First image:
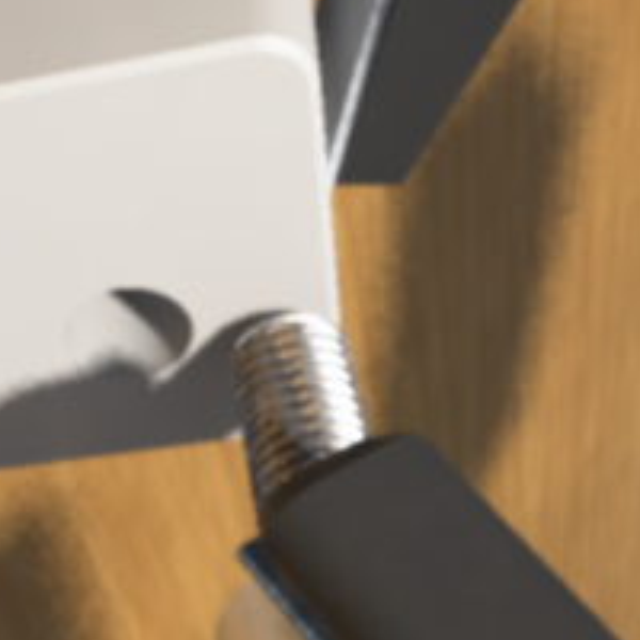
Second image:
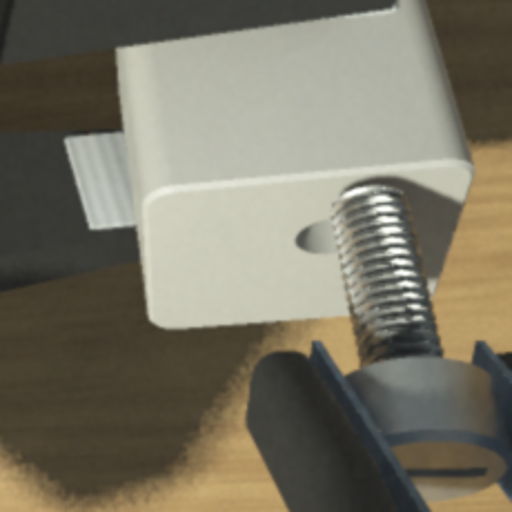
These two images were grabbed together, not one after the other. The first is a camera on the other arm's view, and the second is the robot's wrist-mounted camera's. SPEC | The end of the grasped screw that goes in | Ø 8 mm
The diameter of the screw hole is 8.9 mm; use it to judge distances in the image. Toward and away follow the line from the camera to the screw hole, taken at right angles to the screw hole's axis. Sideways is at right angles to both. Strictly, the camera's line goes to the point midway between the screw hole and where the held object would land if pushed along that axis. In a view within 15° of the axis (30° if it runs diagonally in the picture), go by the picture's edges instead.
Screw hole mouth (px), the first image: (128, 334)
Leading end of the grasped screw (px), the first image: (287, 354)
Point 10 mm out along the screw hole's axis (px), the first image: (129, 450)
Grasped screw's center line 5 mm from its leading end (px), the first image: (298, 409)
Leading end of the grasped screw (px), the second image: (368, 204)
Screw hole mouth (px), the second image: (336, 236)
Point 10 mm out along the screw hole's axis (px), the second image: (354, 316)
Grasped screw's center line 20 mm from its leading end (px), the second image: (404, 374)
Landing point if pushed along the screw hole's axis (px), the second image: (364, 188)
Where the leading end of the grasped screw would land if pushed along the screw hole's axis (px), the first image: (285, 332)

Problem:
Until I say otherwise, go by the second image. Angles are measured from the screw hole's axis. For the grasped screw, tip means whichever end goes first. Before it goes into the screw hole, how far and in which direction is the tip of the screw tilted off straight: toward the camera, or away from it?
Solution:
5.6° away from the camera

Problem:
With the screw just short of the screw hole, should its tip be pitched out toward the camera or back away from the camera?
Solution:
Out toward the camera

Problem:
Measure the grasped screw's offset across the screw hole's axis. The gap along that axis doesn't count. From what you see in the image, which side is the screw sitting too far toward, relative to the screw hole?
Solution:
The right

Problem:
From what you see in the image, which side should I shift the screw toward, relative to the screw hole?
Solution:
The left

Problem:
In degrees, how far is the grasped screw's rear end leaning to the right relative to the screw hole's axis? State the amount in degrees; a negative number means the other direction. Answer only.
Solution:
-1.3

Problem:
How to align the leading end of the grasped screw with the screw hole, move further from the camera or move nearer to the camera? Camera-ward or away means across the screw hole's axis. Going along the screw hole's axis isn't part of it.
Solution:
Further

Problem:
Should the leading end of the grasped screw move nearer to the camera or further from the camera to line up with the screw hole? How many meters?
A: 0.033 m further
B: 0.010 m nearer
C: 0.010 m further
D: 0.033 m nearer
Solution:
C

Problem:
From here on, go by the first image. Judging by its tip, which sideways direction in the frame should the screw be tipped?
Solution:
Right

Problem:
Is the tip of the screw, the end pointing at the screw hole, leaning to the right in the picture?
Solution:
No
